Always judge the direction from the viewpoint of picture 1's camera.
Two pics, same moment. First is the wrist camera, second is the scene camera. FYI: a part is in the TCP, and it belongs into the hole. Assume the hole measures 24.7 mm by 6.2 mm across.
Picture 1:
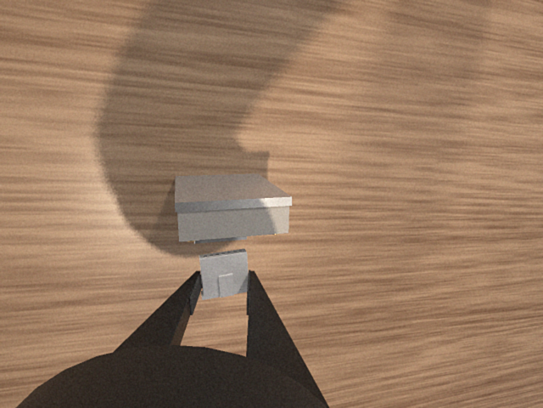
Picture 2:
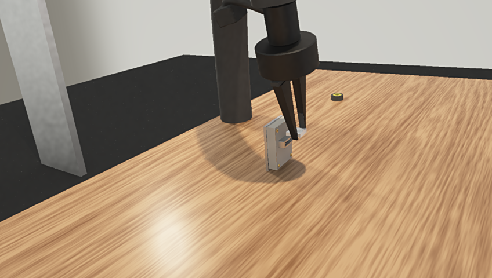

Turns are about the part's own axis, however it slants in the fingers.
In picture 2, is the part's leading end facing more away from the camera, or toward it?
Away
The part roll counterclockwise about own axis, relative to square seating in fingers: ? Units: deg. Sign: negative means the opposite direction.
14.3
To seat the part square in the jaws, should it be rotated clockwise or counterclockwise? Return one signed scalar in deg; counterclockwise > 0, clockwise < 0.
-14.3
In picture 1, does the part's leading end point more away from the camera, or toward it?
Toward
